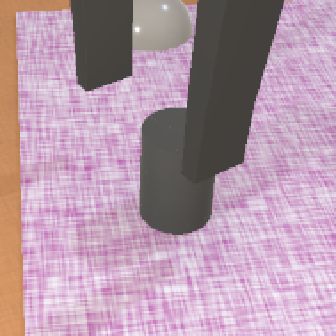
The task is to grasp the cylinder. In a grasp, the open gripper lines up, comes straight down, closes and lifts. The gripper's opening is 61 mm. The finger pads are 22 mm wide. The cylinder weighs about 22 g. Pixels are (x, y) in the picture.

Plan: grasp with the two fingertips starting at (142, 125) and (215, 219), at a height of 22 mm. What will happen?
It's held firmly, and lifts cleanly.
